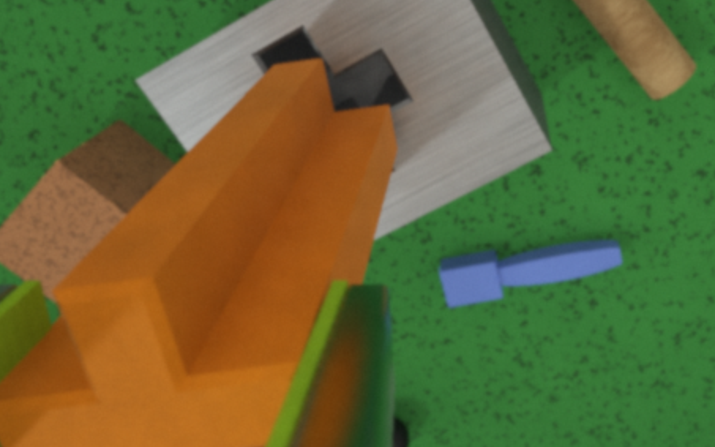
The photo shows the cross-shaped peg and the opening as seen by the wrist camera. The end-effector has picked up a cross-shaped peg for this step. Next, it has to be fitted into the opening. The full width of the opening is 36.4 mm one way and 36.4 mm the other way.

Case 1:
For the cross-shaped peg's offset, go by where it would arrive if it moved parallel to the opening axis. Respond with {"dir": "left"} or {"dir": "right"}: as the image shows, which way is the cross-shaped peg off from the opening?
{"dir": "left"}
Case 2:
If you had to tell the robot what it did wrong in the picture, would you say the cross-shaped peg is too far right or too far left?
I'd say it's too far left.
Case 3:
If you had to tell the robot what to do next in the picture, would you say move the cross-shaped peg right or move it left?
I'd say move it right.
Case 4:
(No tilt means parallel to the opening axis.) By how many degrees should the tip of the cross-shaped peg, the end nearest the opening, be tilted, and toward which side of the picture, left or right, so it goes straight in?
2° to the right
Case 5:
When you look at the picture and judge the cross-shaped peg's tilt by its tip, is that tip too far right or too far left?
The tip is too far left.
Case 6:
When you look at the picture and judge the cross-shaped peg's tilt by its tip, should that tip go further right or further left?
The tip should go further right.
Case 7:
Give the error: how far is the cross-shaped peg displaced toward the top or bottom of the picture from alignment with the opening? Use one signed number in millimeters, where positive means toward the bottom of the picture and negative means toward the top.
+4.6 mm
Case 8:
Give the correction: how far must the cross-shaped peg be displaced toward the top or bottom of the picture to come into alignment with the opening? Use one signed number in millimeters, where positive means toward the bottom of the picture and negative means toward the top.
-4.6 mm
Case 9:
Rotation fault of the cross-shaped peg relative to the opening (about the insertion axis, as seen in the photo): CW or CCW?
CW
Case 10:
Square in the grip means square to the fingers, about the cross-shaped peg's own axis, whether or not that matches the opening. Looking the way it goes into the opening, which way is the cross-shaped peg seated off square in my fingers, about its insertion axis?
Counterclockwise
